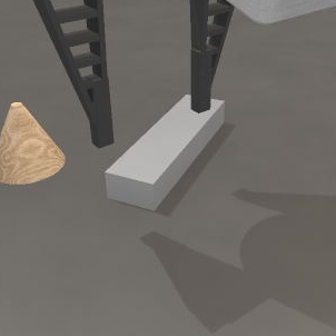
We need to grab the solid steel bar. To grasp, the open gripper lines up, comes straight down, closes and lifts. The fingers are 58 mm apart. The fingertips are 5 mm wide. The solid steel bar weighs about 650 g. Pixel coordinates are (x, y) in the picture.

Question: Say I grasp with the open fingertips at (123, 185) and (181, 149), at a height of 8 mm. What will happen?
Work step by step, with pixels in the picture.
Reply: Way in: a finger hits the solid steel bar at (178, 132).
Answer: A finger hits the solid steel bar on the way in.
